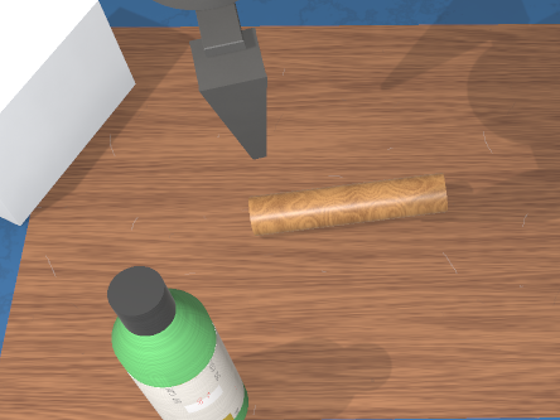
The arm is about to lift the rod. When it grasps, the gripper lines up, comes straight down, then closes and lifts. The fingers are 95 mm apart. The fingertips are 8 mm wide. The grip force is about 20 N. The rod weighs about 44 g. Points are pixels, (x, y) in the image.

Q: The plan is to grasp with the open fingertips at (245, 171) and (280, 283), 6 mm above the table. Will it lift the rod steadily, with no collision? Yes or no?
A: Yes
